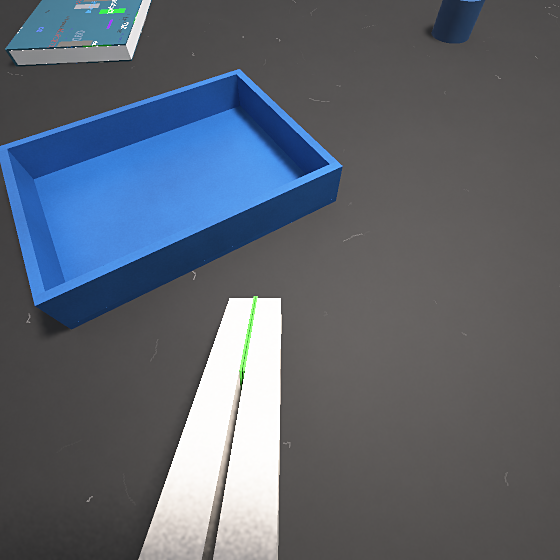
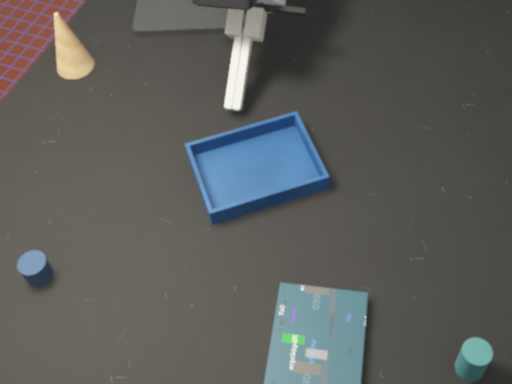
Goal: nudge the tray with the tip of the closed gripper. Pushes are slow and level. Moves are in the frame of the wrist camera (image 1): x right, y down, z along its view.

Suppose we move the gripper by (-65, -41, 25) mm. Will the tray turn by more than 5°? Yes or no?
Yes

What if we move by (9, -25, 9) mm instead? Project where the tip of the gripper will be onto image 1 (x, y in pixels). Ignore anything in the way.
(282, 243)

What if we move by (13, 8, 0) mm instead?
(291, 332)

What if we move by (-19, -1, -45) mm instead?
(155, 325)

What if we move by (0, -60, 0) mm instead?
(256, 145)
